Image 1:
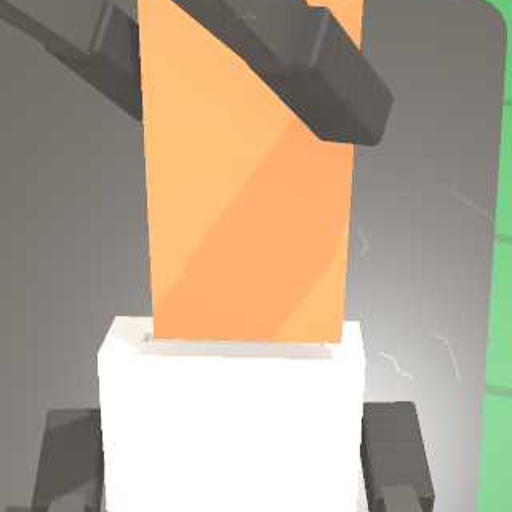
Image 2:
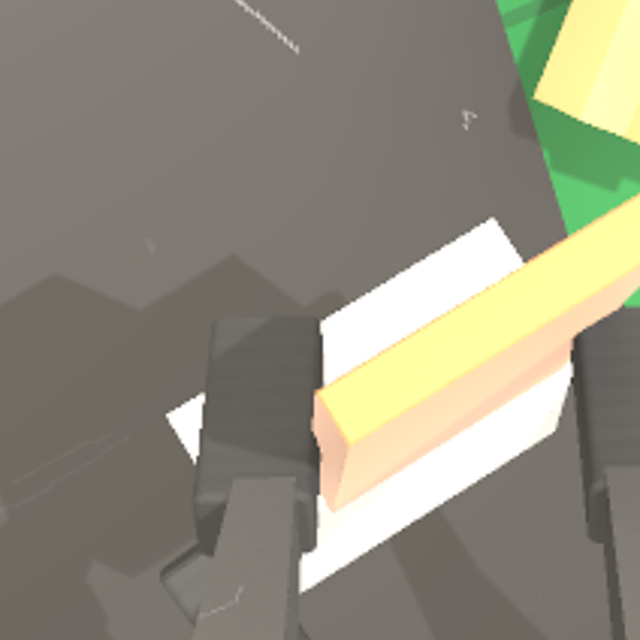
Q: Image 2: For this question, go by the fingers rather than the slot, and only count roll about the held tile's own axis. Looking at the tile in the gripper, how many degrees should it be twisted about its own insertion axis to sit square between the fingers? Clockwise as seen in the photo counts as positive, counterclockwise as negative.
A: 31°
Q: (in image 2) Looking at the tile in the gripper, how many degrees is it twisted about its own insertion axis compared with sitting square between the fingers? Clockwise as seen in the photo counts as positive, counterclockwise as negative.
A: -31°
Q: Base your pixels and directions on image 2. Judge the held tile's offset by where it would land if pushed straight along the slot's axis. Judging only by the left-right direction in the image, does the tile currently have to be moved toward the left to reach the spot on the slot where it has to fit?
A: Yes
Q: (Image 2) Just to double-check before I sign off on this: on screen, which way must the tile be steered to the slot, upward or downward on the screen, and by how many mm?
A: Upward, 5.3 mm
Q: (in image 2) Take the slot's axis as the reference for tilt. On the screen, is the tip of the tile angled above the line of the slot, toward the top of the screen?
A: Yes
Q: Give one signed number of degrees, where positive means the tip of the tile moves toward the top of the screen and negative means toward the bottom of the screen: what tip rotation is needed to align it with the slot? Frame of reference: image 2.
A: -6
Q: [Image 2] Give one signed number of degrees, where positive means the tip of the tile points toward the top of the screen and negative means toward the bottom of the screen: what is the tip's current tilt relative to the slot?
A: 6
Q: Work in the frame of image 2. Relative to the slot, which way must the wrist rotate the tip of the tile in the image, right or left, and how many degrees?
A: Right, 4 degrees
